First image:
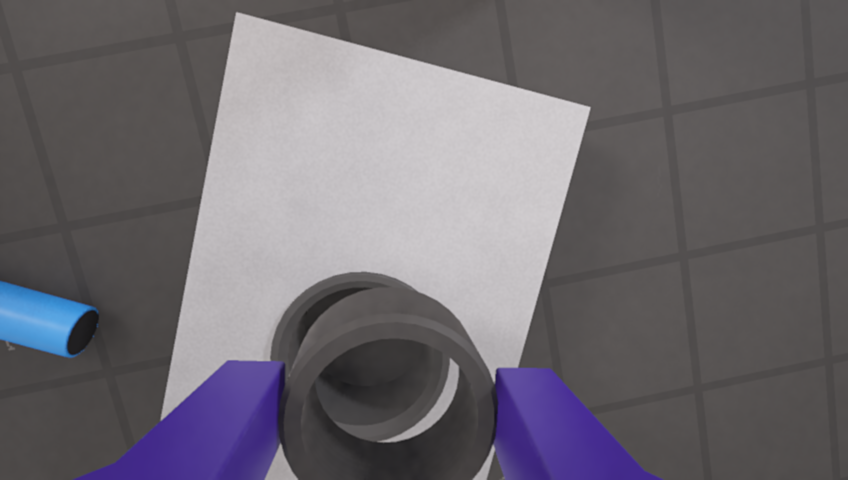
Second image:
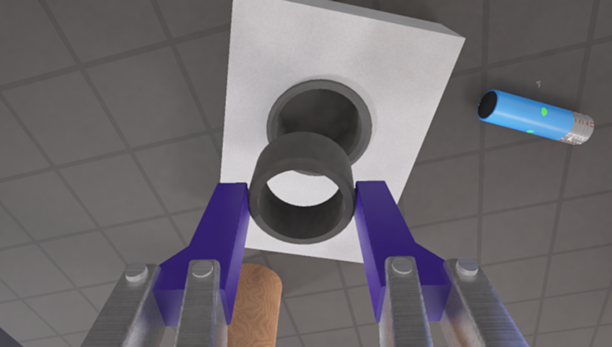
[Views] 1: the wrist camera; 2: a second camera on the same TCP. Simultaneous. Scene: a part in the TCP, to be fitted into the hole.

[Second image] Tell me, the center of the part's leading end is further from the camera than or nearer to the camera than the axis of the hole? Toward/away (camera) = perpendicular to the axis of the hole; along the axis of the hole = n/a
Further
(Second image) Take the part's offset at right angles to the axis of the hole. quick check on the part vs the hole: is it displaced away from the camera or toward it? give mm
away from the camera, 6 mm
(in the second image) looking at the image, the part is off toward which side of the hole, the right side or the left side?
the left side
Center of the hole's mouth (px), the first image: (361, 361)
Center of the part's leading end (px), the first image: (387, 375)
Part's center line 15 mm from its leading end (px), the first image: (390, 413)
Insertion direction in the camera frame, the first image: [-0.06, -0.14, 0.99]
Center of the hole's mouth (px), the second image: (319, 132)
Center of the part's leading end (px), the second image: (303, 175)
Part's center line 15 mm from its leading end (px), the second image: (301, 200)
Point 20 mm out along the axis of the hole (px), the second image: (321, 157)
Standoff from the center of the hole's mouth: 22 mm
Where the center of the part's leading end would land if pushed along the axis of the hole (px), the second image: (303, 146)
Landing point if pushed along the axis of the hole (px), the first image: (388, 336)
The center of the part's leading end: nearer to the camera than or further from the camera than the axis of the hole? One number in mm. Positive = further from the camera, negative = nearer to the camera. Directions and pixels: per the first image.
-7
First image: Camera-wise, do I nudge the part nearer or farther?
farther
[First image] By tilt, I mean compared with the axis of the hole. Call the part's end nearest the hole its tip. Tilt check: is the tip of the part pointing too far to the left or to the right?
left
